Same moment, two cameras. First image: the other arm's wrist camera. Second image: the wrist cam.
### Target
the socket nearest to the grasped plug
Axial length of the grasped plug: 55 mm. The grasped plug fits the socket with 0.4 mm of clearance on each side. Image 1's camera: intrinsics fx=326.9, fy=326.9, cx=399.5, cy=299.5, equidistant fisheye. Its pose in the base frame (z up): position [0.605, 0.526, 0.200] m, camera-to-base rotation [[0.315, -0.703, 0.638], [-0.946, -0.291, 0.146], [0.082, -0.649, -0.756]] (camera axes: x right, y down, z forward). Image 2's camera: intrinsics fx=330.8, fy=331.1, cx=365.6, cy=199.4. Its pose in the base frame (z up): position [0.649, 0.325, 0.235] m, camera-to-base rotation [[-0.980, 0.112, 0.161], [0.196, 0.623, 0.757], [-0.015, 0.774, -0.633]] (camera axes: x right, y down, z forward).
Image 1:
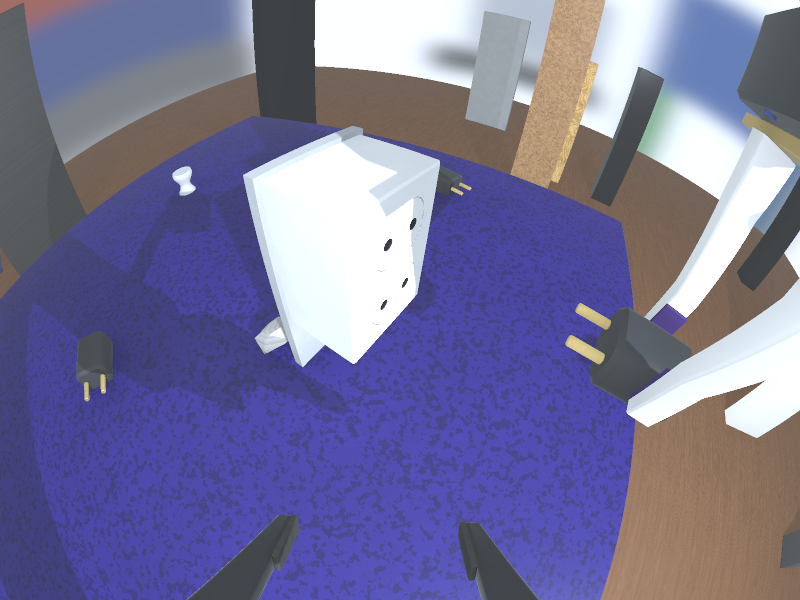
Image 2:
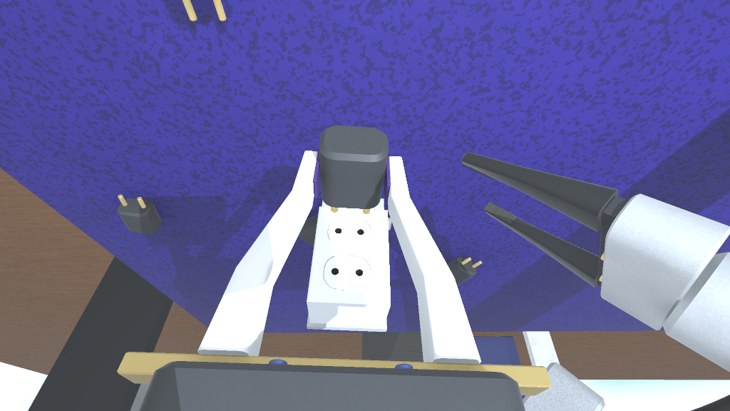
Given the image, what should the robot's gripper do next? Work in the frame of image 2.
It's lined up and straight, so slide it straight in.
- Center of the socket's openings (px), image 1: (401, 234)
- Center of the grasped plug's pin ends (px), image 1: (573, 322)
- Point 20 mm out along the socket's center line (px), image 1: (442, 253)
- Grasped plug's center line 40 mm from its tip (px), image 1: (651, 369)
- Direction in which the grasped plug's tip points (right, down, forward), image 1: [-0.83, -0.47, 0.31]
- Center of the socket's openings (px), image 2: (347, 272)
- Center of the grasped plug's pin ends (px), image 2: (350, 211)
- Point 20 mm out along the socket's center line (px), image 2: (348, 259)
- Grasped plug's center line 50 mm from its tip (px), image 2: (353, 148)
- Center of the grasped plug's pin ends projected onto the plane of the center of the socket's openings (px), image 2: (346, 272)
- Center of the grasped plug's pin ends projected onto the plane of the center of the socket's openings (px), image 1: (401, 233)
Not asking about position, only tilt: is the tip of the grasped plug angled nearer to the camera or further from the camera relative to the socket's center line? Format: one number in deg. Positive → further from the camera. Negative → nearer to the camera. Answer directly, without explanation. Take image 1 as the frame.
0
